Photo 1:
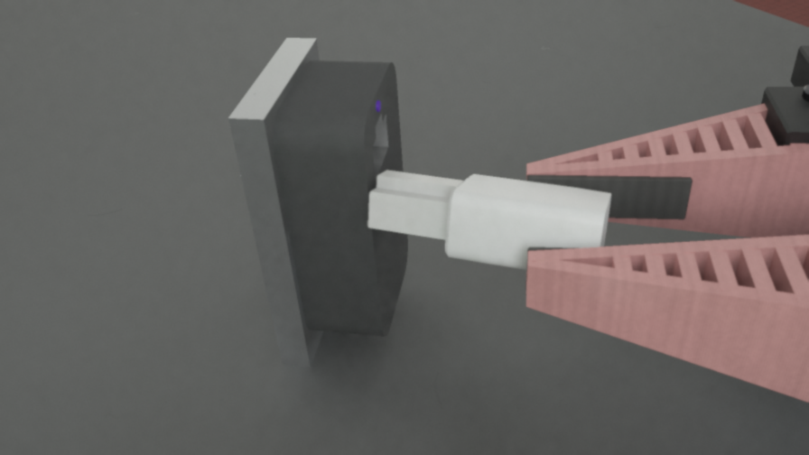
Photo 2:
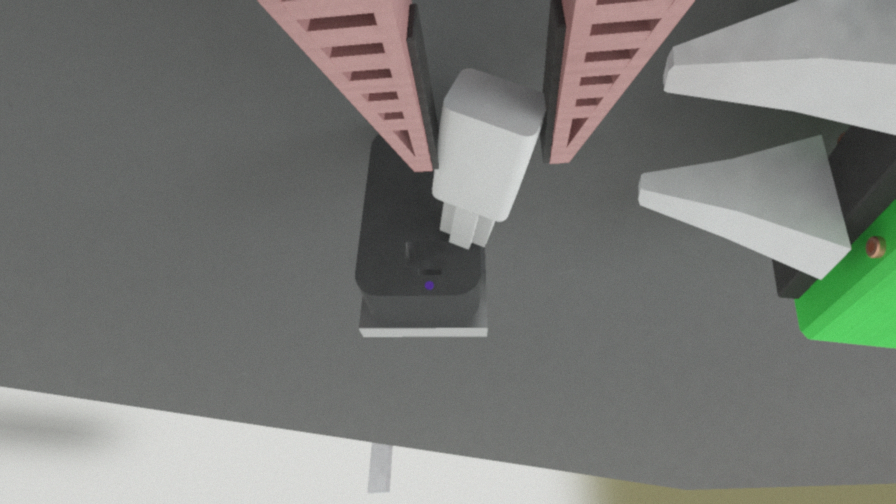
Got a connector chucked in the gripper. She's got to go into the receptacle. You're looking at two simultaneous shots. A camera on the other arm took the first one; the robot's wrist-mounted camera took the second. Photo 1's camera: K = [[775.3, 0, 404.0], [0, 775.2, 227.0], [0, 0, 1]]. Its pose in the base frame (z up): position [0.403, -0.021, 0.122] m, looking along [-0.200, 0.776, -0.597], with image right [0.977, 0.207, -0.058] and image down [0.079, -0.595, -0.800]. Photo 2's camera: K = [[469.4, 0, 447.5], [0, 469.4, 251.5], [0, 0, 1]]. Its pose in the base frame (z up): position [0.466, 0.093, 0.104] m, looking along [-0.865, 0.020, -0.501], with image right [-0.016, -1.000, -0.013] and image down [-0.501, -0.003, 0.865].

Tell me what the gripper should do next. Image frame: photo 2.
Tilt the connector's rear end 8 deg left, pivoting on its leading end. Roll it 21 deg counterclockwise, as seen from its rear end. Shift the connector 9 mm left and 6 mm to the near side. Then push it straight in.
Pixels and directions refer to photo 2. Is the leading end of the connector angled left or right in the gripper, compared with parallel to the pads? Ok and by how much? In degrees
Left, 12 deg
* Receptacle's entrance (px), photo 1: [380, 147]
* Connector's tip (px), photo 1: [379, 201]
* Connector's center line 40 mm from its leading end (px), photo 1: [601, 235]
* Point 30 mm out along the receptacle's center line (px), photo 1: [543, 154]
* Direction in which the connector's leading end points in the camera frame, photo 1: [-0.95, -0.15, 0.28]
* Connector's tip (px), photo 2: [466, 228]
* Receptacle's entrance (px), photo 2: [430, 253]
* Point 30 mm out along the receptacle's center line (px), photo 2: [417, 173]
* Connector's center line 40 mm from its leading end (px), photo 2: [496, 102]
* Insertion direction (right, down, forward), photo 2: [0.05, 0.50, 0.86]
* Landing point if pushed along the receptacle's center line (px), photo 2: [466, 231]
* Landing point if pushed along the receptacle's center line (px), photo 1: [373, 201]
